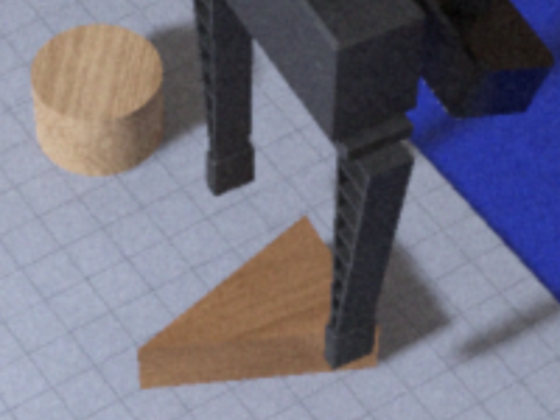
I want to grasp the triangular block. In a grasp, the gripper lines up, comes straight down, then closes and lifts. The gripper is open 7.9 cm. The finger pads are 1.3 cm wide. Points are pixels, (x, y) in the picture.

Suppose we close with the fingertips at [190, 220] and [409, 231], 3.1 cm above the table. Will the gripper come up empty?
Yes.
